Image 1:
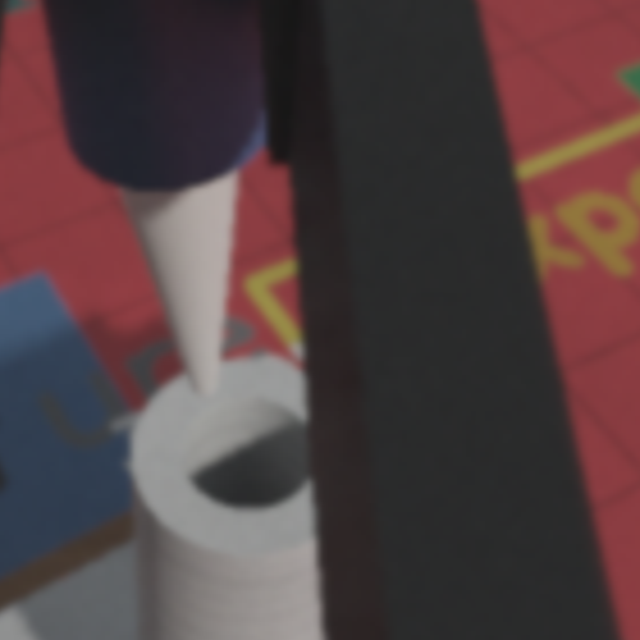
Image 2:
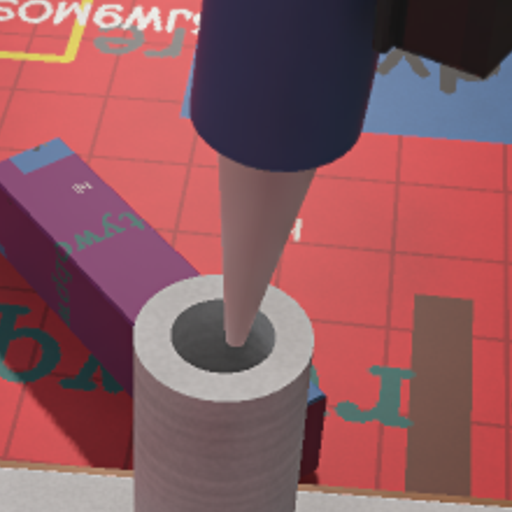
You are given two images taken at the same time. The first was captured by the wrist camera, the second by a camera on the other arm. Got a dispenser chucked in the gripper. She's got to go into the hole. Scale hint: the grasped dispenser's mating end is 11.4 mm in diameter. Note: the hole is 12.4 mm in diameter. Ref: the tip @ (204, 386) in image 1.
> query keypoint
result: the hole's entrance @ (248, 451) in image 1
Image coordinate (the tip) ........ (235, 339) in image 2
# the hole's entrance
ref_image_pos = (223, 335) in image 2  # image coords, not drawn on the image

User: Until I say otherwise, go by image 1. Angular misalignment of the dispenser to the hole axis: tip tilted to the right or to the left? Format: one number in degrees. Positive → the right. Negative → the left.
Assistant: 5
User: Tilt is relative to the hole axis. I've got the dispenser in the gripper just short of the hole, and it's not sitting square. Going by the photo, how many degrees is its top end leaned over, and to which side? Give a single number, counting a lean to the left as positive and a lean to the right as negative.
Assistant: 5°
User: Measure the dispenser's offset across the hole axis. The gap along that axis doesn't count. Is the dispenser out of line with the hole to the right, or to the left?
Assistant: left
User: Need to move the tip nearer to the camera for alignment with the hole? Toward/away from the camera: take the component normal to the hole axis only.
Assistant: Yes
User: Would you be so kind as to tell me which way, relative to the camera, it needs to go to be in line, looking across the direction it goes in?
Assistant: Toward the camera
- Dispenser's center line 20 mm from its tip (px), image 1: (184, 234)
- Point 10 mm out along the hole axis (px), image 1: (250, 380)
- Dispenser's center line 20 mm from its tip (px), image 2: (258, 212)
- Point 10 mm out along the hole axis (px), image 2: (226, 274)
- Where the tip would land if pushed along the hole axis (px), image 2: (233, 367)
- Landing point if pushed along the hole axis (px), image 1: (204, 419)
